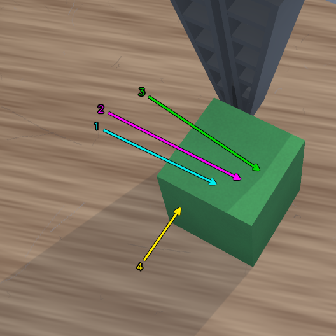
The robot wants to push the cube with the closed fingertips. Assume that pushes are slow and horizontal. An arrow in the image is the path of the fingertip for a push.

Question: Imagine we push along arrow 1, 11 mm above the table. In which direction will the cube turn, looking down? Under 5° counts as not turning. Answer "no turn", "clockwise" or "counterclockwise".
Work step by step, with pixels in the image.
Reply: The push goes from (104, 130) to (215, 183).
In the image, it goes mostly right.
The center of mass is at (233, 183). Projected to the push's height, it's at (234, 192).
The push's line passes through the center of mass.
Pushing right, through the center of mass, slides it with almost no turn.
Answer: no turn
